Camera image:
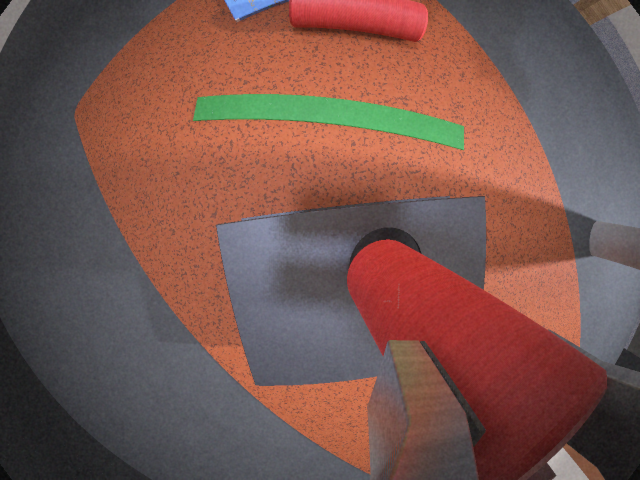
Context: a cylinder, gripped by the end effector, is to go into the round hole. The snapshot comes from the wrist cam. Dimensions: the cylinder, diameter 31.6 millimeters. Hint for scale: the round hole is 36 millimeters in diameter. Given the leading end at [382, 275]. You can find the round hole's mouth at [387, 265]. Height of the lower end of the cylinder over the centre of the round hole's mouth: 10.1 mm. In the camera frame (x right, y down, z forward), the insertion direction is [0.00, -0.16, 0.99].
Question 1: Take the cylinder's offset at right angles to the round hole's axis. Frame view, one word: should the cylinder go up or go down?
up
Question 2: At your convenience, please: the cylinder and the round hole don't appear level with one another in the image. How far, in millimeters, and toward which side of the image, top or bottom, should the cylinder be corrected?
Toward the top, 1.3 mm
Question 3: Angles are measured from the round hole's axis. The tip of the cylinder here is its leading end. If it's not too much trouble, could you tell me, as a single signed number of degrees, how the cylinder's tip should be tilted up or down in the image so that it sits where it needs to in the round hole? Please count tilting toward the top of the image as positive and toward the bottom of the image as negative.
-3°
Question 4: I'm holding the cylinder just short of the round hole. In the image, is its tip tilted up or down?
Up
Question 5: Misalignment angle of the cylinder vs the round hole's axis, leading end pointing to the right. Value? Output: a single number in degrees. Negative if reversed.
-6
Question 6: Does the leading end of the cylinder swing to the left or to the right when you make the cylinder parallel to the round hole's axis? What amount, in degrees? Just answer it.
right, 6°
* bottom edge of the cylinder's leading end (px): [379, 303]
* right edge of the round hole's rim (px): [422, 264]
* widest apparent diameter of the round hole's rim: 76 px
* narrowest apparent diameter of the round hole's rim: 70 px
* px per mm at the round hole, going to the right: 2.0
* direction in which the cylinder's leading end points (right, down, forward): [-0.11, -0.21, 0.97]
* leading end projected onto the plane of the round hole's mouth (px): [376, 268]
